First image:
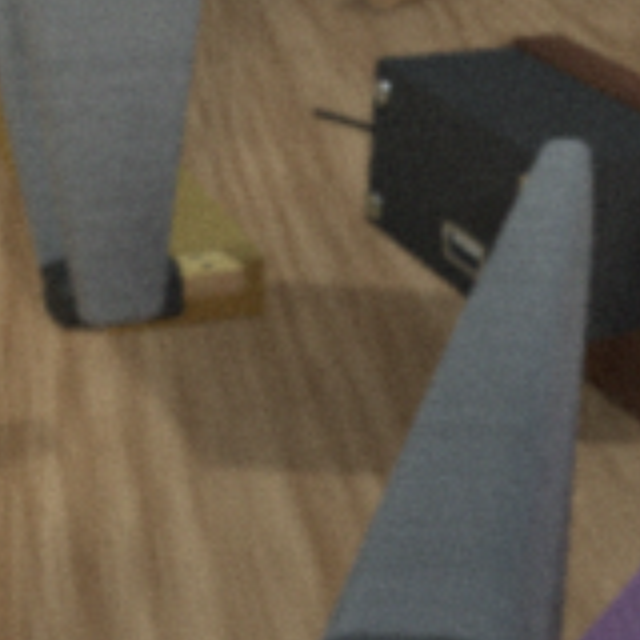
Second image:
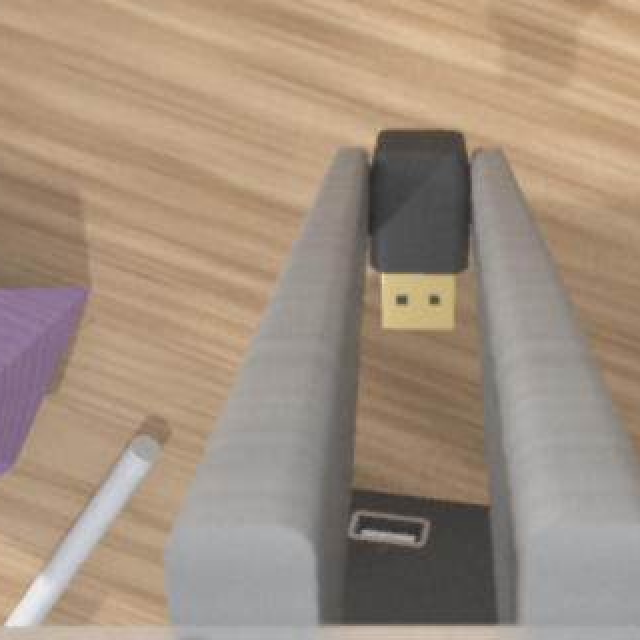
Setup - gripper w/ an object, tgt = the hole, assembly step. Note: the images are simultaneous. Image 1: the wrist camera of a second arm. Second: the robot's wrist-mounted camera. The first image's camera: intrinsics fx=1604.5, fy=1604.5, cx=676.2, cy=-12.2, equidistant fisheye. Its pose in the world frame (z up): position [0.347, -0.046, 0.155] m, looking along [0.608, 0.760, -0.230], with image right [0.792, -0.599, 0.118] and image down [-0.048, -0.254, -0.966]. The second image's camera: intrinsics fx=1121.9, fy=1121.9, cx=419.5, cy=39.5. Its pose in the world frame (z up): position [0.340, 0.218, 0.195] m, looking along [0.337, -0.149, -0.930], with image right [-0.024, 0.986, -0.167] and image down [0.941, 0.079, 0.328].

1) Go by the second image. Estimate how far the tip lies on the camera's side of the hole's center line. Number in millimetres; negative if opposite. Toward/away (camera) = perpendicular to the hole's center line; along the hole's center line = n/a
1.7
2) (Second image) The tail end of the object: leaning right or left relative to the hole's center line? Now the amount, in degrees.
right, 1°
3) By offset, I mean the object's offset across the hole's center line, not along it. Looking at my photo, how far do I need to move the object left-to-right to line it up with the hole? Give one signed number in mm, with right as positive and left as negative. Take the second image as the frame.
-5.0 mm
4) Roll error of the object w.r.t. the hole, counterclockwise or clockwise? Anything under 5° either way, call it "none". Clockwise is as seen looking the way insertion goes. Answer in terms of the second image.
counterclockwise
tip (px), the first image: (232, 270)
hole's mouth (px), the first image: (463, 251)
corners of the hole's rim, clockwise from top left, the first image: (447, 227), (481, 251), (479, 275), (445, 250)
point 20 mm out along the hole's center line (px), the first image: (369, 266)
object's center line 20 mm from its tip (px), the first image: (125, 286)
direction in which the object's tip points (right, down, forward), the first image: [0.79, -0.06, 0.61]
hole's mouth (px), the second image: (388, 528)
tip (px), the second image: (417, 322)
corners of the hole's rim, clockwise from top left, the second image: (358, 514), (424, 523), (420, 542), (352, 534)
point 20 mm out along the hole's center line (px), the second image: (388, 437)
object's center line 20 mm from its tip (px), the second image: (419, 215)
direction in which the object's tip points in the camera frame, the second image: [-0.02, 0.95, 0.32]
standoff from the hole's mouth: 44.7 mm
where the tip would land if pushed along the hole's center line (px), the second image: (416, 535)
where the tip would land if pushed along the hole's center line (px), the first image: (449, 237)
